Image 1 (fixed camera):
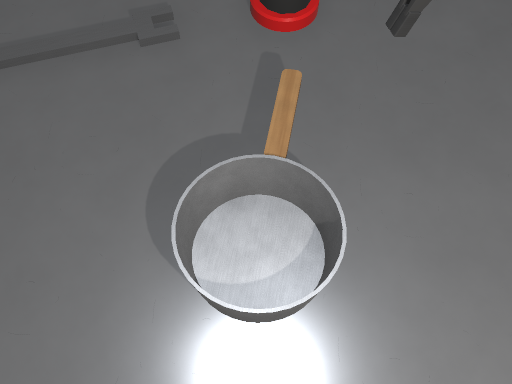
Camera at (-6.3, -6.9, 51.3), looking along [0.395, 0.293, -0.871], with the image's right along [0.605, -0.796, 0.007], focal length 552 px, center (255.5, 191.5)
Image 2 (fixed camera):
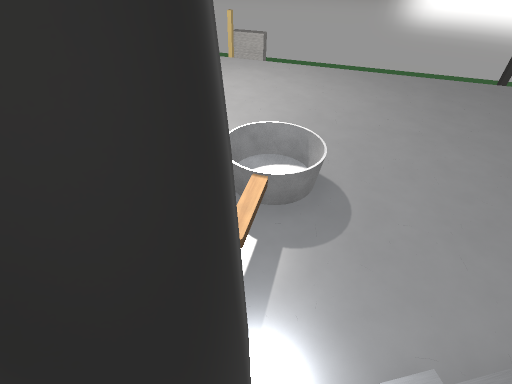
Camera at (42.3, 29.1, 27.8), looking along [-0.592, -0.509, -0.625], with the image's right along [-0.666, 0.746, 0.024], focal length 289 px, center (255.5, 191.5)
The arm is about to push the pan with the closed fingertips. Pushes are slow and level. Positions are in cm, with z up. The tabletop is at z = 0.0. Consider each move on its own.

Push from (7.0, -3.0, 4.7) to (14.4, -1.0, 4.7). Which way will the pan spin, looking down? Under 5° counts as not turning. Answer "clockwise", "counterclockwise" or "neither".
counterclockwise

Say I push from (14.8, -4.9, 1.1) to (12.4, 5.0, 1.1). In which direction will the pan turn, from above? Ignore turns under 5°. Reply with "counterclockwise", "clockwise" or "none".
none

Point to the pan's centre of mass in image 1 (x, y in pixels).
(259, 238)

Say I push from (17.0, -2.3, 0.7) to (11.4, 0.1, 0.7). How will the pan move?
It slides, and turns clockwise by about 20° (seen from above).

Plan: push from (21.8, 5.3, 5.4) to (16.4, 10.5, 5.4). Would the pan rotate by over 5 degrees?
Yes.

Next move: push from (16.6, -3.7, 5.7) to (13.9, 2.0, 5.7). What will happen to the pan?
It slides along with almost no turn.

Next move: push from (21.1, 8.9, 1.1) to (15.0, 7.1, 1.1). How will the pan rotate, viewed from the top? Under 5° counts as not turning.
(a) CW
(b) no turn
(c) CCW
b
